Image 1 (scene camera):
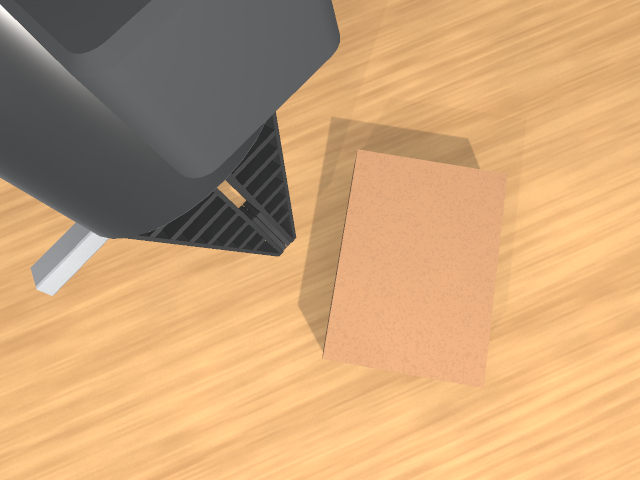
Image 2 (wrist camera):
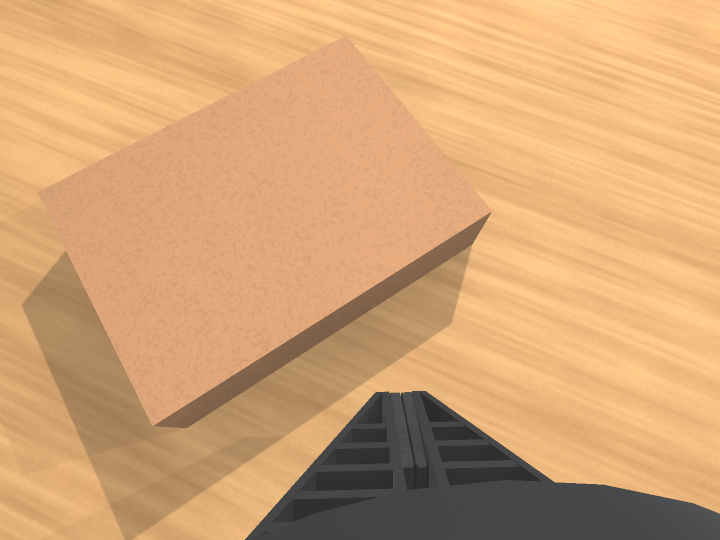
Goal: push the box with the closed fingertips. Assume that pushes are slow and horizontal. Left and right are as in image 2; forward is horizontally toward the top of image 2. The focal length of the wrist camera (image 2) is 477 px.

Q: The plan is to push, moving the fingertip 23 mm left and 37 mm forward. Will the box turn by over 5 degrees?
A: No.

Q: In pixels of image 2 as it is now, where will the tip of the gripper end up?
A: [305, 264]

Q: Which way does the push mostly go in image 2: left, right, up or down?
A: up

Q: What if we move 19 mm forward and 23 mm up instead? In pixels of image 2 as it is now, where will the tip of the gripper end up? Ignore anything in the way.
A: [407, 309]

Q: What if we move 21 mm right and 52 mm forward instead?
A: [474, 211]
